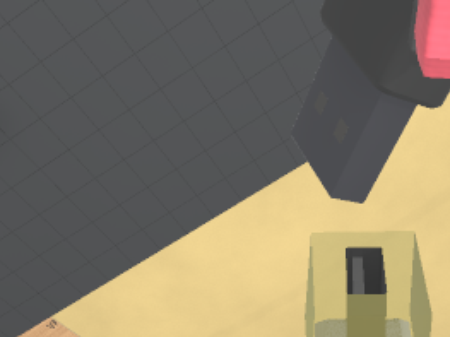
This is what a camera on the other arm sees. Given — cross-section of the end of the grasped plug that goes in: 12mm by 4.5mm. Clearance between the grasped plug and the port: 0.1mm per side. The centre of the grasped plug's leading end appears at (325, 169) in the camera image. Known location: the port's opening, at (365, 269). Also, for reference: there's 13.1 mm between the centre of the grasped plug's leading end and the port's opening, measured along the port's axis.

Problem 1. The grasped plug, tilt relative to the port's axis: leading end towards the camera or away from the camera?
Away
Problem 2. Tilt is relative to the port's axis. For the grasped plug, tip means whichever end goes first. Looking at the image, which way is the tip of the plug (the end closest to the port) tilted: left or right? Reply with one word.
left
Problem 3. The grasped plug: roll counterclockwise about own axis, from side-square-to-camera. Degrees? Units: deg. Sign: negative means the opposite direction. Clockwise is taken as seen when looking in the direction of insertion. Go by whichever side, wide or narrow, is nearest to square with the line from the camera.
36
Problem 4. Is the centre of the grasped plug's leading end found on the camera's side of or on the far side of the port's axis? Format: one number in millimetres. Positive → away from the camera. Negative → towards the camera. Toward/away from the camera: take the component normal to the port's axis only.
-1.7
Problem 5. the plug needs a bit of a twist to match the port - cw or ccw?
cw
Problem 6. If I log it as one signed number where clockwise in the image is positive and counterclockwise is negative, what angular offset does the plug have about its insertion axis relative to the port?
-27°
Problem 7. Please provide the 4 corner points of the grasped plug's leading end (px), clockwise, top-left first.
(288, 134), (321, 142), (364, 205), (329, 198)
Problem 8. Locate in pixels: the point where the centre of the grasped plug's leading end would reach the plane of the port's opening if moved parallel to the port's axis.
(328, 276)
